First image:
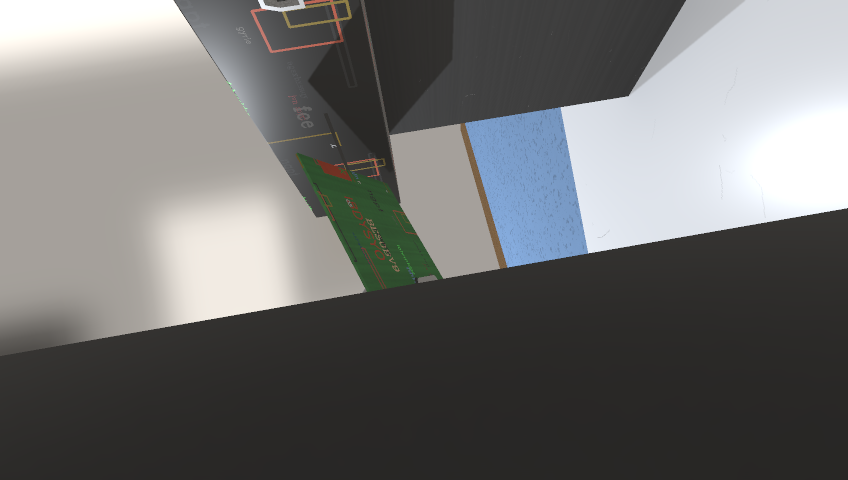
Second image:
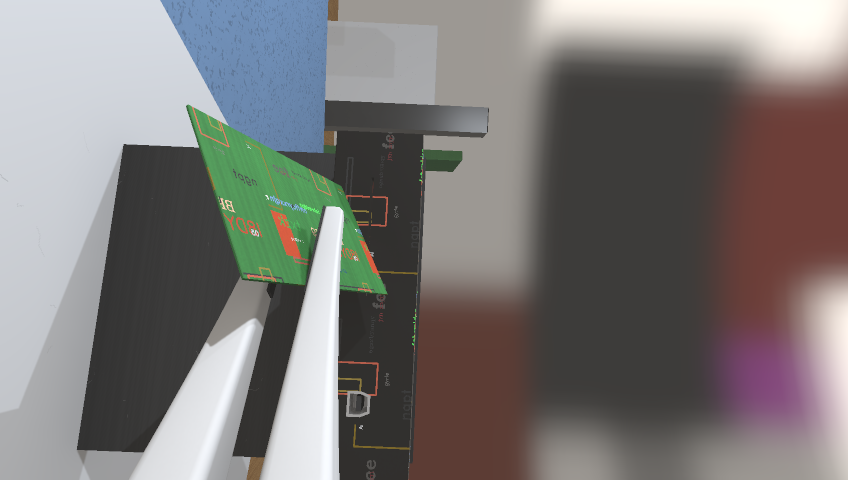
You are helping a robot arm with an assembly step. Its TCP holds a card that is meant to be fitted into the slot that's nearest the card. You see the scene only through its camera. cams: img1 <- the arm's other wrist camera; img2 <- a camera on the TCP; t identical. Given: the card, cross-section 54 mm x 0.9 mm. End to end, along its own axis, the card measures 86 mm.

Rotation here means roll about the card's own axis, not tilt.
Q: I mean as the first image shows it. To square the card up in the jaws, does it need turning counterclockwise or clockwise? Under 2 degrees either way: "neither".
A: clockwise
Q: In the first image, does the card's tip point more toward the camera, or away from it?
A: away
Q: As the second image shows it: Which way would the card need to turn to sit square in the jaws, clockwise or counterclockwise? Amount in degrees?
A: clockwise, 28 degrees
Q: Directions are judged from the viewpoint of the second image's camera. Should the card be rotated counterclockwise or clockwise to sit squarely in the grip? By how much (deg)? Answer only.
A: clockwise, 28 degrees
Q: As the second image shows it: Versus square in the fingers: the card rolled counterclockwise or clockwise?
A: counterclockwise
